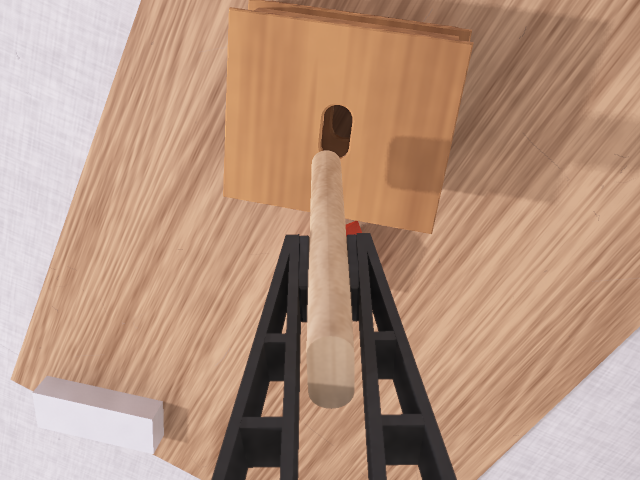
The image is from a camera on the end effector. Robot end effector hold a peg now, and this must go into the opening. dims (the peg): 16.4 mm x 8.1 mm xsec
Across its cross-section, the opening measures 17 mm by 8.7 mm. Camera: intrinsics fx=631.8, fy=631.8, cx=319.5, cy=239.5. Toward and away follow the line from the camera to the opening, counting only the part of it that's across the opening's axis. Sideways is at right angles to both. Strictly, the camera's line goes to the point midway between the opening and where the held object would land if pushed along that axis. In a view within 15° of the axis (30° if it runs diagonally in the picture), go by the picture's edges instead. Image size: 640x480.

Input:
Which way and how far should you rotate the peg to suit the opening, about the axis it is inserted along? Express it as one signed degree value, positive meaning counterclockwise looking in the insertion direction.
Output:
-7°

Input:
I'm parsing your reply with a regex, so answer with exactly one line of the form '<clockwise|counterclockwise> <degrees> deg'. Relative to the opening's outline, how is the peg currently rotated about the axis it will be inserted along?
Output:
counterclockwise 7 deg

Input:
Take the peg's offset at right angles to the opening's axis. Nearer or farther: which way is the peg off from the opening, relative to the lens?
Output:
Farther

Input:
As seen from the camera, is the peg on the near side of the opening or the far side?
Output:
far

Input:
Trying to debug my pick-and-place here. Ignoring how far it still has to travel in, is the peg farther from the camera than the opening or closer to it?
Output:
Farther

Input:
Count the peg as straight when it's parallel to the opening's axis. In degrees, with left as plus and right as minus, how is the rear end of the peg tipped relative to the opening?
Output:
-11°

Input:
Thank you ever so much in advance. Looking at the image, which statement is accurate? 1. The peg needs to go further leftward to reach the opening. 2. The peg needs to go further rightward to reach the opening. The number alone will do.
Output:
1
